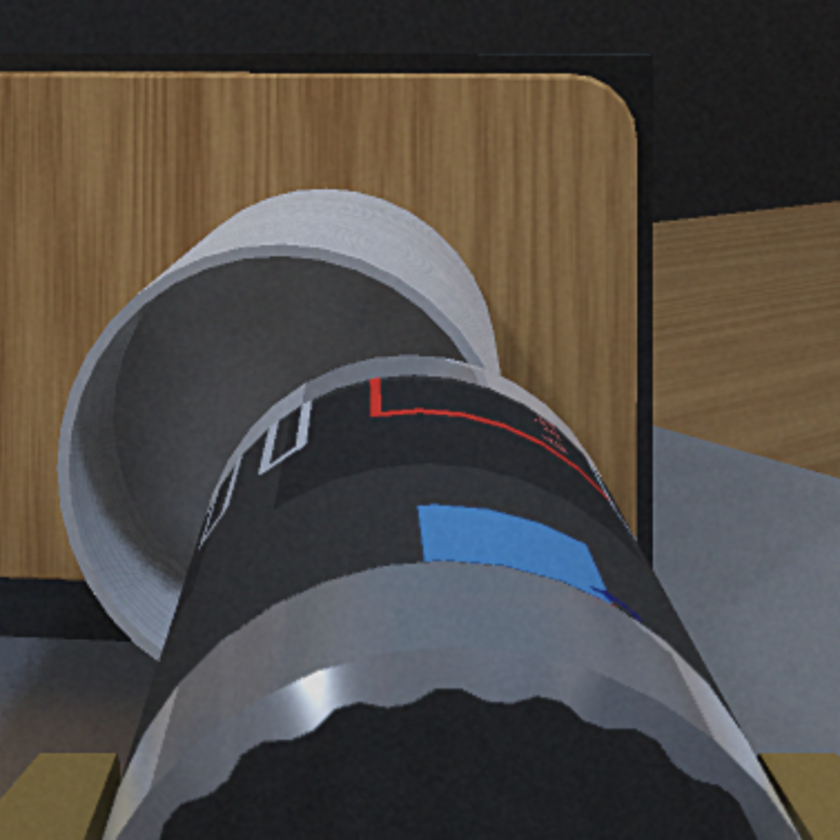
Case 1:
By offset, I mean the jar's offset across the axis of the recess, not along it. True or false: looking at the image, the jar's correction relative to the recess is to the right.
False
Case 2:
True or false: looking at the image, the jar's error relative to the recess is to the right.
True
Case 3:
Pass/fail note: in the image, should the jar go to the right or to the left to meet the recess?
To the left
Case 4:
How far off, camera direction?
4.0 mm too far from the camera.
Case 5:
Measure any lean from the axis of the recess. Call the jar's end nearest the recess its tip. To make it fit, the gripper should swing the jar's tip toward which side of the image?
Right
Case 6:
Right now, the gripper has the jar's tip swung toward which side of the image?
Left
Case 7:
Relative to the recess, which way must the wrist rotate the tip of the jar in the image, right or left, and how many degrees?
Right, 4 degrees
